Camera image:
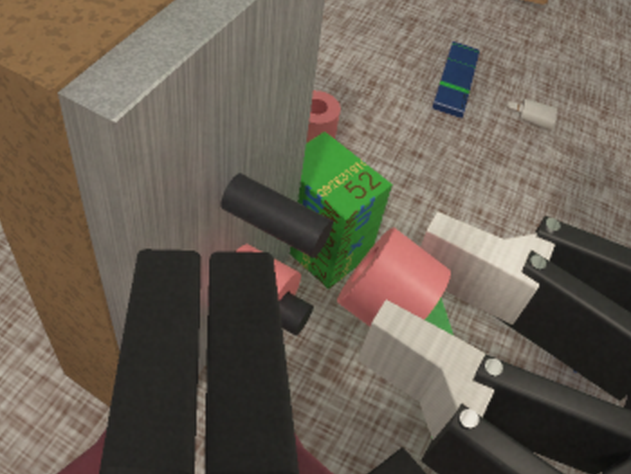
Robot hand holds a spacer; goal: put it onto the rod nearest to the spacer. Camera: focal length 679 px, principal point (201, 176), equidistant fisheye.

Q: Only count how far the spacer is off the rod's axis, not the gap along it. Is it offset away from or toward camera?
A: Away
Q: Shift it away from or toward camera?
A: Toward
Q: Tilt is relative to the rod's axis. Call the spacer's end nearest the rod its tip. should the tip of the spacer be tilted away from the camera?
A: yes
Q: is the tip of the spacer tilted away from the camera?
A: no
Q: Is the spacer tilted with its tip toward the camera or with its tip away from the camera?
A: It's tilted 14° with its tip toward the camera.
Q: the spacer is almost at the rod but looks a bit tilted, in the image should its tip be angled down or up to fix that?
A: its tip should be angled down.
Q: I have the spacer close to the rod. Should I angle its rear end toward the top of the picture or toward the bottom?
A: Top
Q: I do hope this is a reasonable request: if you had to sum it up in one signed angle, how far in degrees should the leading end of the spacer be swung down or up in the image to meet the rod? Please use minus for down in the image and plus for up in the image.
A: -9°
